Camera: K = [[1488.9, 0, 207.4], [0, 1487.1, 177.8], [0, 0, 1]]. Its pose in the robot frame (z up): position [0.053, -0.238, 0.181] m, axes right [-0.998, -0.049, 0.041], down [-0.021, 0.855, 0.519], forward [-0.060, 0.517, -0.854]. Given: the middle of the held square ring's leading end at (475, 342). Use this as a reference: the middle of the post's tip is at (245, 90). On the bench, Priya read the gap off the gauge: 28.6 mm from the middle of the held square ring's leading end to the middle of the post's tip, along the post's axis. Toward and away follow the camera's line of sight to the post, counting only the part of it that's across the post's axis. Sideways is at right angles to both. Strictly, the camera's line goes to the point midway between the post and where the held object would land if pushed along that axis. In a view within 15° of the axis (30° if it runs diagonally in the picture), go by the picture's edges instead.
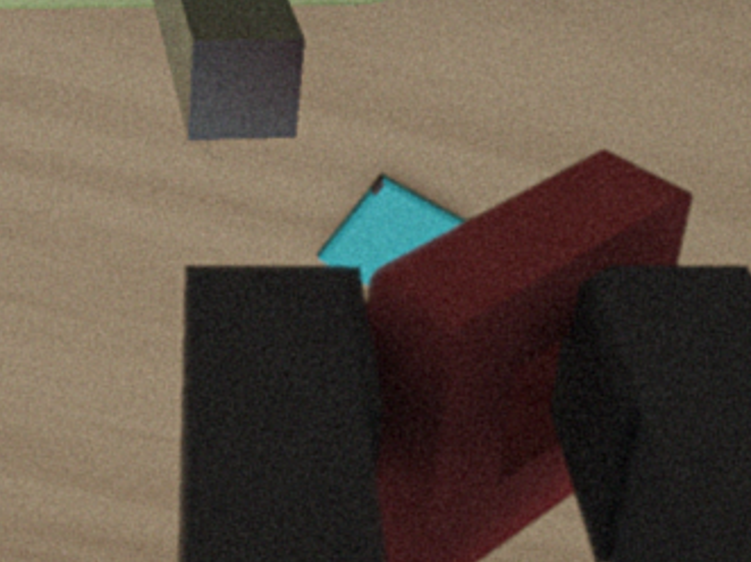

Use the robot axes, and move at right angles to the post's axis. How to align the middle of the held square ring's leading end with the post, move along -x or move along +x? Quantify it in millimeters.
+x, 12.3 mm
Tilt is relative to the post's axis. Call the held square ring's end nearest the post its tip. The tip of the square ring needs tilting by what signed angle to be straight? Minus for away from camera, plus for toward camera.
-14.5°
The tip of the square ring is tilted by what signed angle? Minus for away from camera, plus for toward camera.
+14.5°
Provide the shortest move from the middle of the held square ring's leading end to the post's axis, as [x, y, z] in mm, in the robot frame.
[12.3, -5.4, 1.2]
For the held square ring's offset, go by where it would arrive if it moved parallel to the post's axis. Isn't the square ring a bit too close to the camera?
No
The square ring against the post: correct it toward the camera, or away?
toward the camera
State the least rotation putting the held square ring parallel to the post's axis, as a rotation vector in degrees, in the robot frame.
[0, 32, 0]
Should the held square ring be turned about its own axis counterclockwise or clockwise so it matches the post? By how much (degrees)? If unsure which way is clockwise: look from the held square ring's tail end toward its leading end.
clockwise, 2.8°
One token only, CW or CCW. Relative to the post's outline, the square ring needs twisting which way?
CW
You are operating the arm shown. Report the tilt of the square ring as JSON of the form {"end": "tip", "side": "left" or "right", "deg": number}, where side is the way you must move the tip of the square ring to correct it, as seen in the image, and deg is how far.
{"end": "tip", "side": "right", "deg": 29.1}
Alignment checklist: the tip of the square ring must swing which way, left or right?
right
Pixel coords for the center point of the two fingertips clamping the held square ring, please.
(457, 340)
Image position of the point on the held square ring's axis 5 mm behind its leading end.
(529, 378)
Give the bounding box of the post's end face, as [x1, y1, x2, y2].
[187, 39, 305, 140]
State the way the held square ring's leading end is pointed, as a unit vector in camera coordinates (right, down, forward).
[-0.64, -0.43, 0.64]
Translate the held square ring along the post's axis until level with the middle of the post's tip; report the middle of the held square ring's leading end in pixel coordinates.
(381, 142)
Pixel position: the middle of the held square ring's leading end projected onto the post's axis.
(311, 287)
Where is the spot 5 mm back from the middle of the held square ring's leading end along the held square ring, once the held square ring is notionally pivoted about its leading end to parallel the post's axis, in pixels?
(495, 387)
